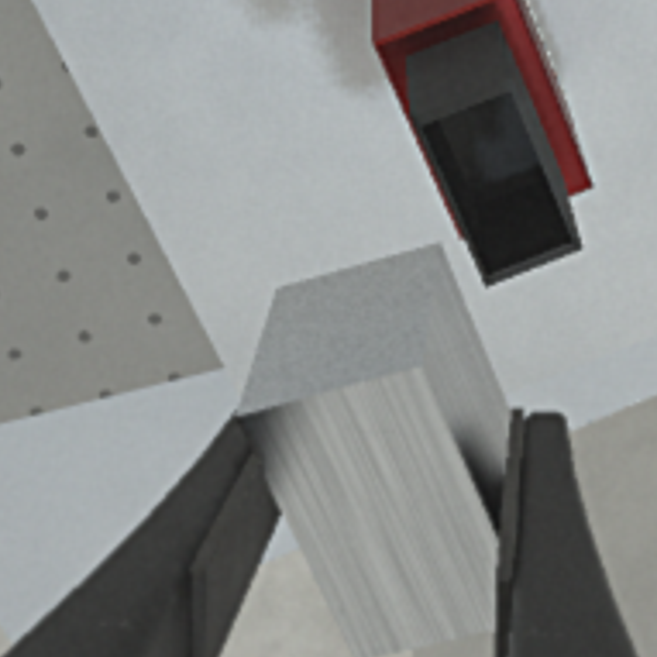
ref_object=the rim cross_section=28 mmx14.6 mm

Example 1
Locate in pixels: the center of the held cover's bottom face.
(409, 380)
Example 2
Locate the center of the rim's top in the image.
(498, 185)
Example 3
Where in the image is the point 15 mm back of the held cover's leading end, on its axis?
(394, 475)
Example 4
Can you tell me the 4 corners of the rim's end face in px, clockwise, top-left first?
(409, 118), (512, 77), (583, 249), (485, 288)
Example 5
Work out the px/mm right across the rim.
7.4
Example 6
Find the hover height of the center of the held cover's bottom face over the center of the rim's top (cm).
3.4
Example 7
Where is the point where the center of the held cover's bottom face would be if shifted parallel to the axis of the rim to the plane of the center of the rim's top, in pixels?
(402, 231)
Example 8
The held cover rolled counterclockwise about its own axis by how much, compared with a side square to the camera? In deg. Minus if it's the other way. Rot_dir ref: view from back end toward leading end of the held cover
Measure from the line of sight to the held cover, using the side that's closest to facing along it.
28
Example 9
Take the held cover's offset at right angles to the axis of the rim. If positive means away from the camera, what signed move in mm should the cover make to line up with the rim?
-5 mm
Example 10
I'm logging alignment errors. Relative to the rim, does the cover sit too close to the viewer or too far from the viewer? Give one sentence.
It sits too far from the viewer.
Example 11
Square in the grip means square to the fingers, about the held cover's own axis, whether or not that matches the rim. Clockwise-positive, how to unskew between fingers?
+19°
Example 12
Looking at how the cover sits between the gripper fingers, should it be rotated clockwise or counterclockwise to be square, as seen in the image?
Clockwise
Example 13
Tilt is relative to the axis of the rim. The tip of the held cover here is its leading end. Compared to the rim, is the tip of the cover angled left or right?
Right.
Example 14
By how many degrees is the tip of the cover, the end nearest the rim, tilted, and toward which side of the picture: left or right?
8° to the right
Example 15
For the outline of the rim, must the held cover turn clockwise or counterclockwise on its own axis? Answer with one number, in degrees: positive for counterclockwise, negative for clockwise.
2
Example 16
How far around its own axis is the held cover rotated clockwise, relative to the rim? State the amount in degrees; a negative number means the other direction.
2
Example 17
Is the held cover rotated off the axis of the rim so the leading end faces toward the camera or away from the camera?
Toward
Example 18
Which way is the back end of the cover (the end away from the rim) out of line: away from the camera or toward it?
Away from the camera
